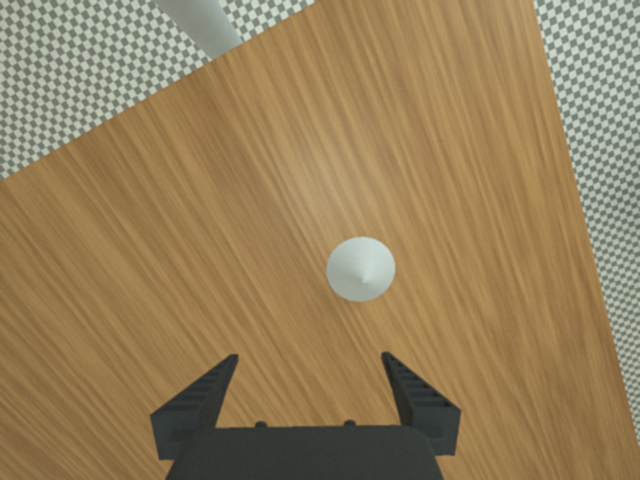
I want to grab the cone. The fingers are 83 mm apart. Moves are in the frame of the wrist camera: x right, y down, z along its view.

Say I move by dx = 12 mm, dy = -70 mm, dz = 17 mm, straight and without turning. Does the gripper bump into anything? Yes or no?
No

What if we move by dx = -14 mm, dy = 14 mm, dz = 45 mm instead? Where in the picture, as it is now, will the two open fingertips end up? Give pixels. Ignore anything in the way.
(237, 350) and (348, 349)

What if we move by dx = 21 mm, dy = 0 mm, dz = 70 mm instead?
(288, 321) and (387, 320)
